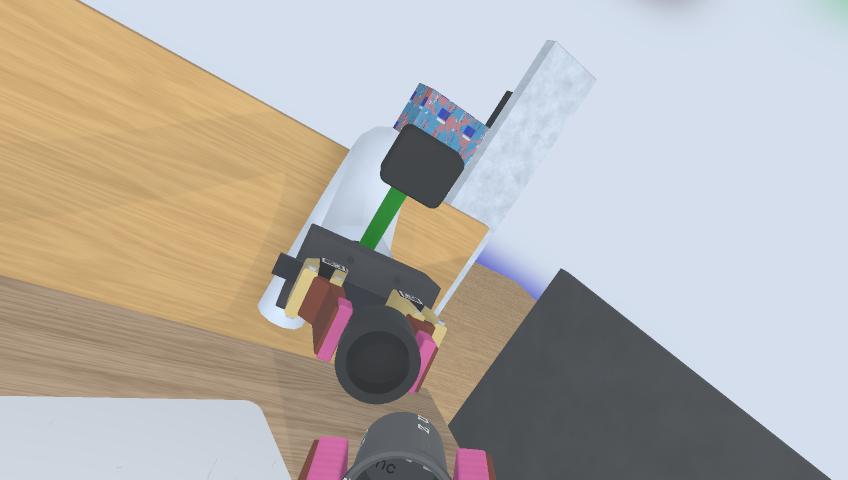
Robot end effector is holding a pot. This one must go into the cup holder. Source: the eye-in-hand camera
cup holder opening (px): (378, 362)
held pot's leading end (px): (402, 454)
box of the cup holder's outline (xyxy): [345, 331, 410, 394]
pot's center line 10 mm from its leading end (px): (400, 471)
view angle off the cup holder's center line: 19°
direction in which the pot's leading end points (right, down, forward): [0.00, -0.01, 1.00]
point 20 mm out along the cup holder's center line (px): (378, 380)
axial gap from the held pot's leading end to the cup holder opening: 68 mm
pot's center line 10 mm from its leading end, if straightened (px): (404, 473)
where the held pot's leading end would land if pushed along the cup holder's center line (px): (392, 370)
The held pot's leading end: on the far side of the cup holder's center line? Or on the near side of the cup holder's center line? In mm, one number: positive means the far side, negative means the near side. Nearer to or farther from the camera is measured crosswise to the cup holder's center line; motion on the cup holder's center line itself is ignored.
4
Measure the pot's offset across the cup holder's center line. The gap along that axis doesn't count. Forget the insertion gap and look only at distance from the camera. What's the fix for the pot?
Move it toward the camera.
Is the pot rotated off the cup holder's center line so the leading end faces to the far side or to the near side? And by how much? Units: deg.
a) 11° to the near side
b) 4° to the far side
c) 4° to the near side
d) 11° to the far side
b
